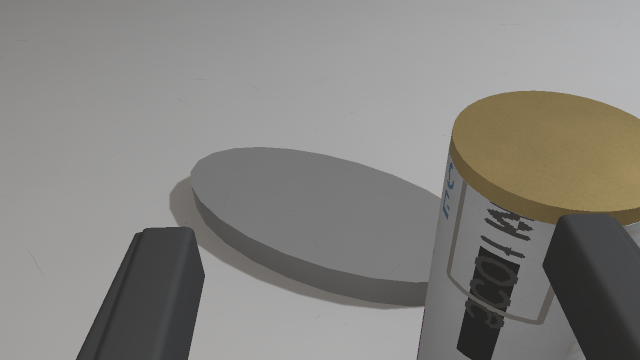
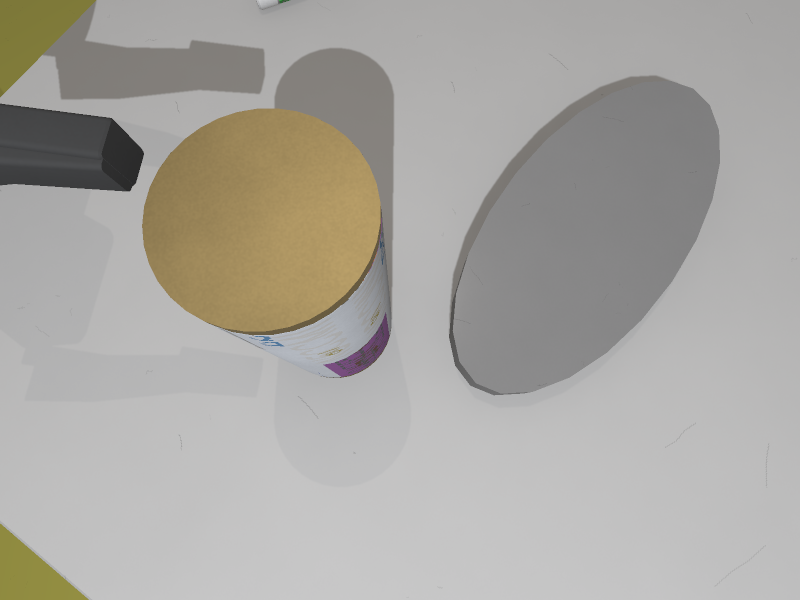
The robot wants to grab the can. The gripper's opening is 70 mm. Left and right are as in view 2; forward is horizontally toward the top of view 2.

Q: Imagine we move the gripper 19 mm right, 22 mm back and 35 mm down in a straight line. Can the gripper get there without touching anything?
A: No
